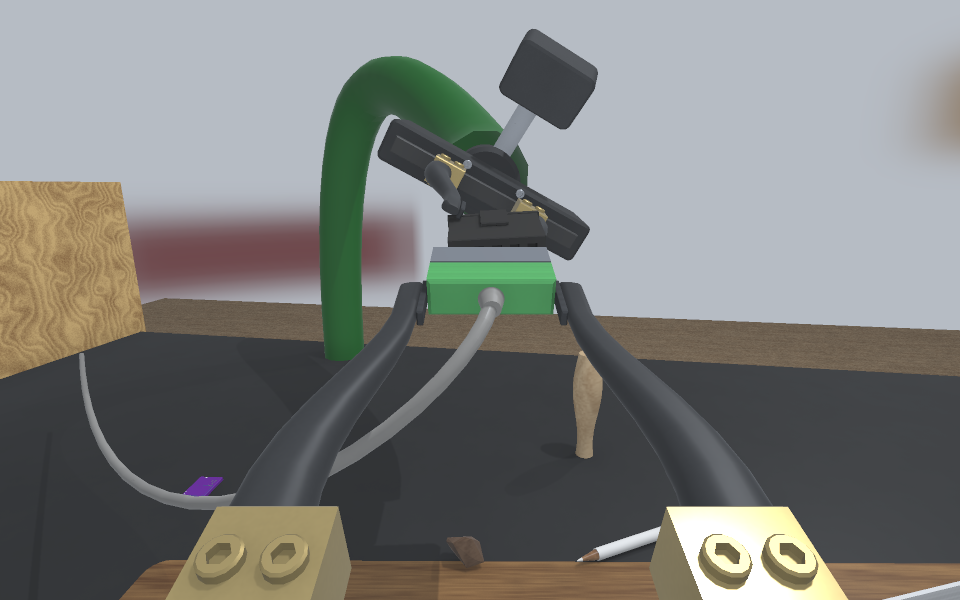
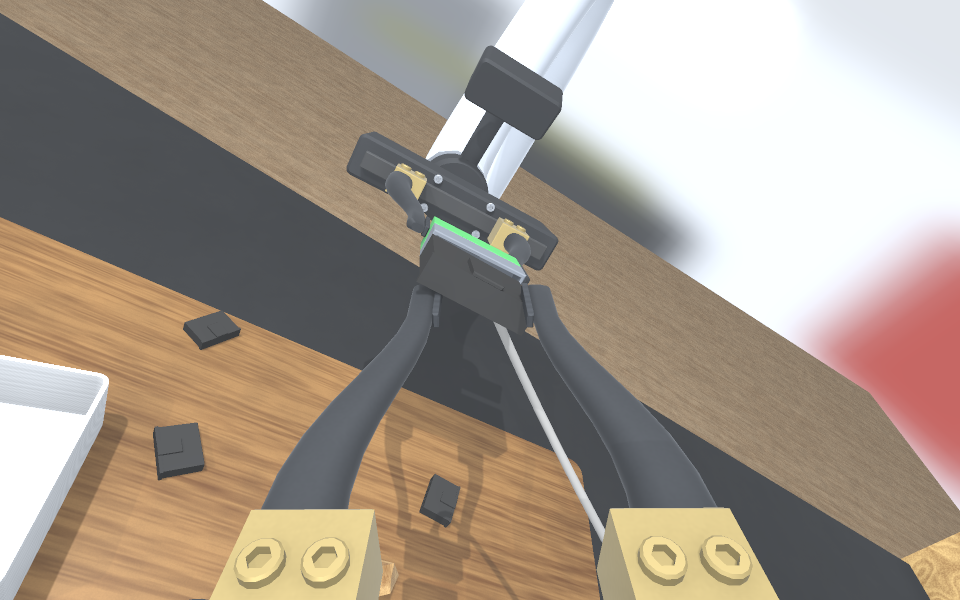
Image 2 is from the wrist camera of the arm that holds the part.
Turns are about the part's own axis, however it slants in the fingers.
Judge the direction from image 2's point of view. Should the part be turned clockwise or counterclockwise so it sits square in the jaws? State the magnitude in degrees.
counterclockwise, 30.7°
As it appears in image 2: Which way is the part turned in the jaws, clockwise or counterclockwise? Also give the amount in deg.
clockwise, 30.7°
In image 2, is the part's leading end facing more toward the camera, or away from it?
away
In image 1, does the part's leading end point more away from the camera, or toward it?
toward
